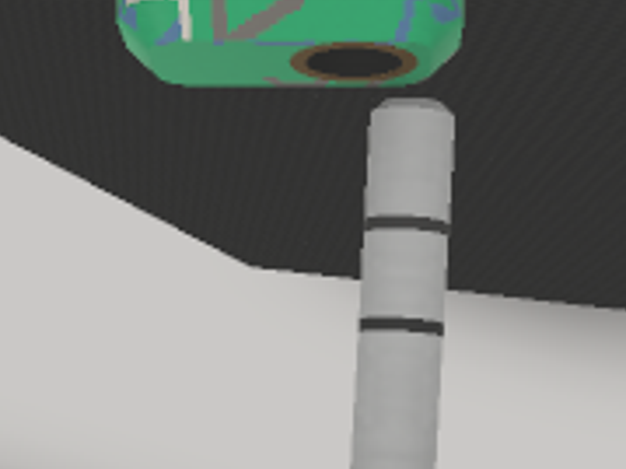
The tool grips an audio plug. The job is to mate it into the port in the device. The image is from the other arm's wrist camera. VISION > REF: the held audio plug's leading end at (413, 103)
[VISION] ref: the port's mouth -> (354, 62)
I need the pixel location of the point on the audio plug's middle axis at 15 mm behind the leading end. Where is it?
(402, 302)
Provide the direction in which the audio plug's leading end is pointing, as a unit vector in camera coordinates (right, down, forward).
[0.06, -1.00, 0.06]
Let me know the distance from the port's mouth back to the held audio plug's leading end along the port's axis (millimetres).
1.3
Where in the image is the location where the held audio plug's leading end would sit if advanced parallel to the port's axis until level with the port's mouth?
(413, 87)
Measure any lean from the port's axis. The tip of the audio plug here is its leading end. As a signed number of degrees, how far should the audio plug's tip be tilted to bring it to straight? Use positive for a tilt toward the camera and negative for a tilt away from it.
-4°
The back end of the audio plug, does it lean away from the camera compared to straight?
Yes
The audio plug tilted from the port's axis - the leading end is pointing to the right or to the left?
Right
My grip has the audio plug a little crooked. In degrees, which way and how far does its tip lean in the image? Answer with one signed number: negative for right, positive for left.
-3°
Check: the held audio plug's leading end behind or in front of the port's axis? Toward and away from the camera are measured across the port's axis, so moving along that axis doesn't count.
Behind
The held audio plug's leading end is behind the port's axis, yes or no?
Yes
